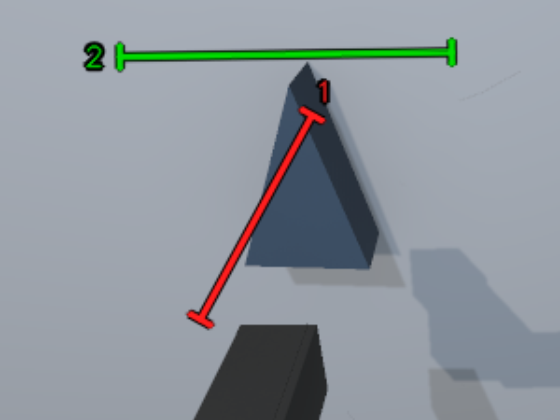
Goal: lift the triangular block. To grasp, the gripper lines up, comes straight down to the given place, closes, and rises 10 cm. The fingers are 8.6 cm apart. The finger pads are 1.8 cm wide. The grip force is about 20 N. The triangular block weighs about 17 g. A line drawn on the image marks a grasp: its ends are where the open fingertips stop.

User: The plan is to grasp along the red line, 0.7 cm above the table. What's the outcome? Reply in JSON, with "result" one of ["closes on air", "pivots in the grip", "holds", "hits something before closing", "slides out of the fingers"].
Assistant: {"result": "hits something before closing"}
